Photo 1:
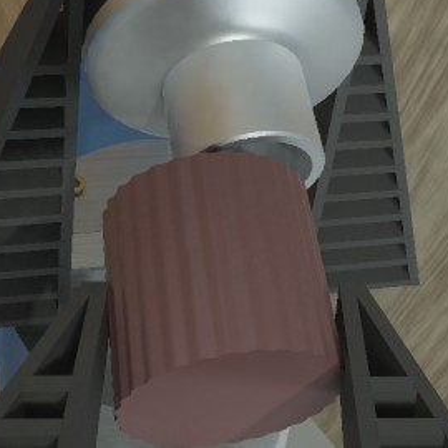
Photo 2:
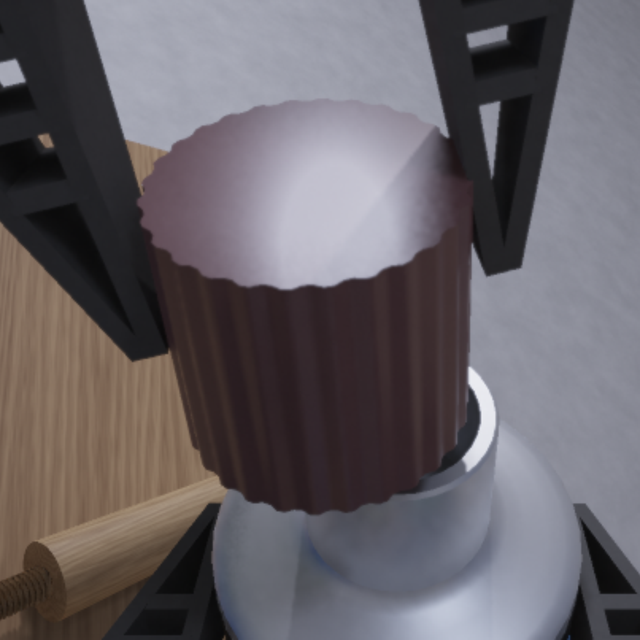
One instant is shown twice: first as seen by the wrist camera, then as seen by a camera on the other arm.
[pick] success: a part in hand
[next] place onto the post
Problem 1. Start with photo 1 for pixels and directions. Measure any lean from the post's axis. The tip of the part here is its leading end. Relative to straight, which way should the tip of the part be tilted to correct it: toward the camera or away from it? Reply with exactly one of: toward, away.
toward
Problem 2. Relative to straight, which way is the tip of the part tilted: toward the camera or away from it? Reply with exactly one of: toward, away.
away
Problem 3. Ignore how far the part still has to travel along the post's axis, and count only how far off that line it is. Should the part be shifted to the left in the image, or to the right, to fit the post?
It should be shifted to the right.
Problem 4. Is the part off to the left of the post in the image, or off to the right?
It's off to the left.
